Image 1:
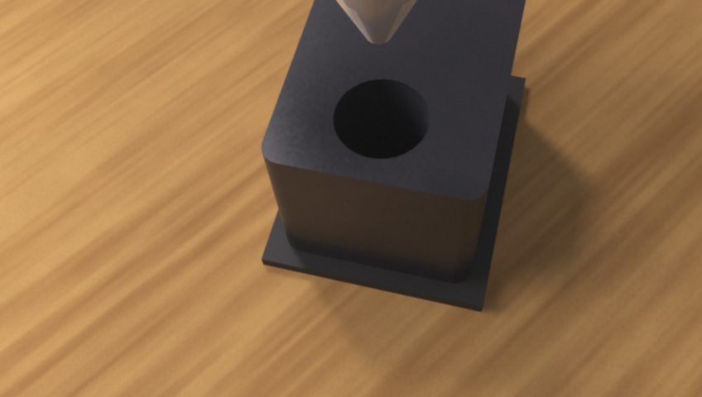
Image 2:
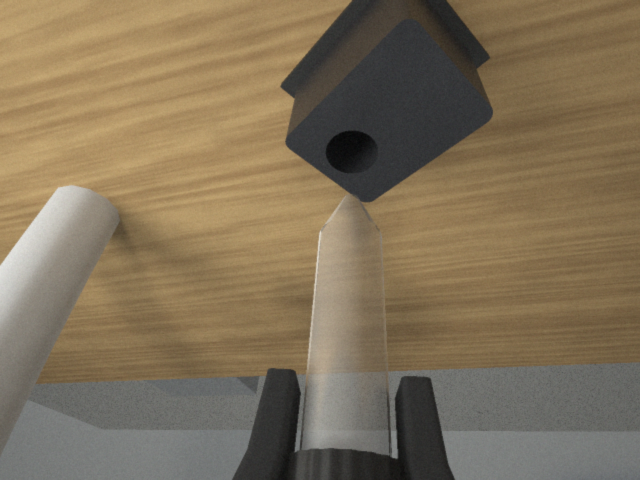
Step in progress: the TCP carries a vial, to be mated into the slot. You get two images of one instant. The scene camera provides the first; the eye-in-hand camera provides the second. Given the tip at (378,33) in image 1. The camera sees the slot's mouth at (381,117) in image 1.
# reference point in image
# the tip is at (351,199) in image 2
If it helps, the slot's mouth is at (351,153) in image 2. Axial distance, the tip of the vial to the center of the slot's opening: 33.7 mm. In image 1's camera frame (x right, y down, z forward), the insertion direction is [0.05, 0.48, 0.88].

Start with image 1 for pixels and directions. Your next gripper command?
Move the vial 0.5 mm to the near side. Then slide it straight in.
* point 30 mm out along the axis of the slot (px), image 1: (378,45)
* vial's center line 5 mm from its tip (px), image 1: (378,19)
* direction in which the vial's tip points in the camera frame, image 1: [0.05, 0.48, 0.88]
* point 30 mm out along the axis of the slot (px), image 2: (350,194)
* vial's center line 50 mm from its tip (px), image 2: (348,295)
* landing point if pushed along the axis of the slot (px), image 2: (352,152)
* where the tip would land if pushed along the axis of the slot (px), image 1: (381,116)

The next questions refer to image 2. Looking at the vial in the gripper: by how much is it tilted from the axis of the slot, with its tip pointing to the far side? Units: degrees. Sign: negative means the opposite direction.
0
